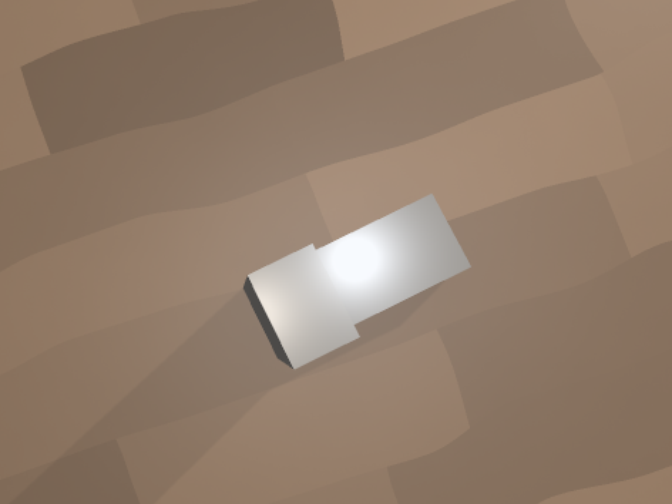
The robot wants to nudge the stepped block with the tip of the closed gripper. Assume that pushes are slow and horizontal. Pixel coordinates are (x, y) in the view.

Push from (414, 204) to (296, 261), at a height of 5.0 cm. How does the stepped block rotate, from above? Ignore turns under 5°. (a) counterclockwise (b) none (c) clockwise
a
